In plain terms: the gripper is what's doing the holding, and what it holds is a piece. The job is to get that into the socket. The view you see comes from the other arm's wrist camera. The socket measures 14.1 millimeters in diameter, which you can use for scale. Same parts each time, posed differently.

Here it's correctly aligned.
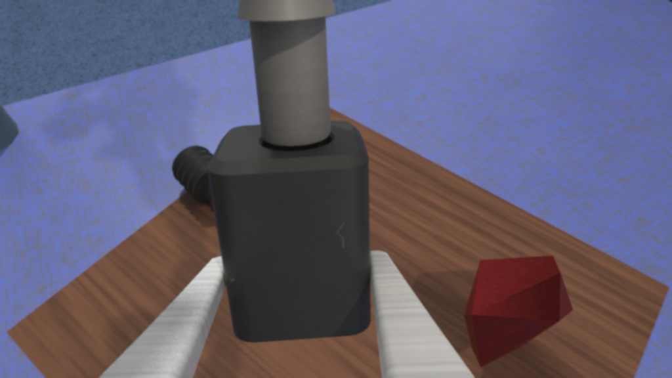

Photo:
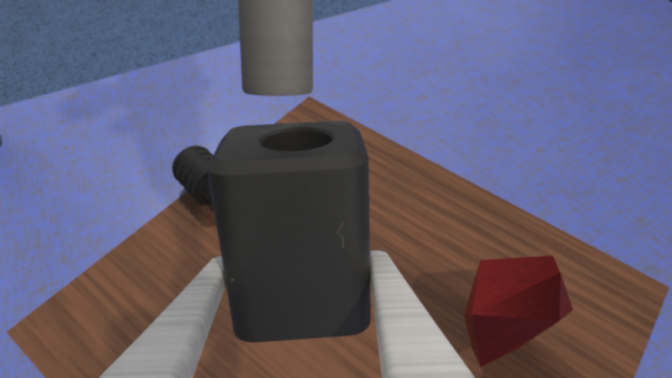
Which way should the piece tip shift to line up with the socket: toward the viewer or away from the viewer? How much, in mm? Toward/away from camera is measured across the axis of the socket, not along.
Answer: toward, 2 mm
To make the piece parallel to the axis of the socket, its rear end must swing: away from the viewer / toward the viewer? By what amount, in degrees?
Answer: toward, 6°
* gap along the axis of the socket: 9 mm

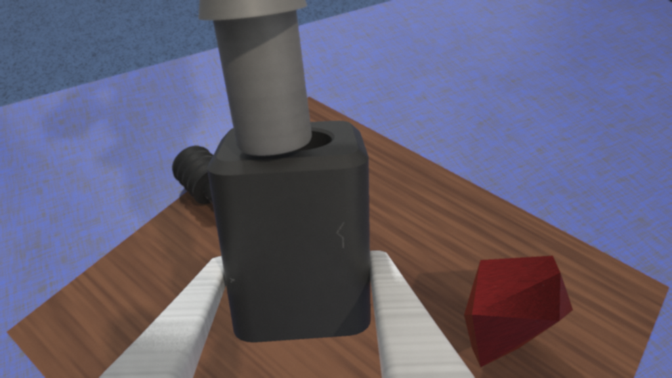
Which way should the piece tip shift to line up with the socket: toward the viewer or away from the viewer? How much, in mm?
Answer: away, 7 mm
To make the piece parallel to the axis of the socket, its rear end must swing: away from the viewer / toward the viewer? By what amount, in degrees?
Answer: toward, 1°
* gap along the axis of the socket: 2 mm

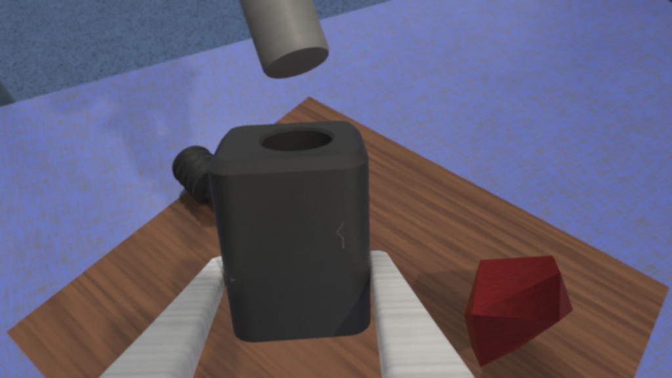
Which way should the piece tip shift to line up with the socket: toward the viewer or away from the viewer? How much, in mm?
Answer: toward, 4 mm
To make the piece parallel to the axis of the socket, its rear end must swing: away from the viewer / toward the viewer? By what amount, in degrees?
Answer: toward, 31°
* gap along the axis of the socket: 14 mm

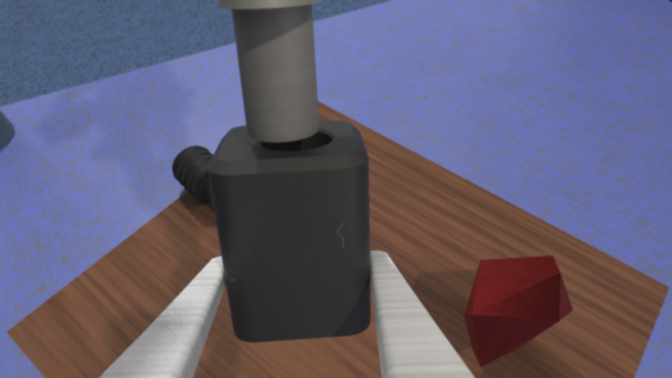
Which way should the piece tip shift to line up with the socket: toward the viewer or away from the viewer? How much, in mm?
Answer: away, 3 mm
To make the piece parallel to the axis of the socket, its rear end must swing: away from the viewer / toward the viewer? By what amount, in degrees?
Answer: 0°
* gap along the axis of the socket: 3 mm
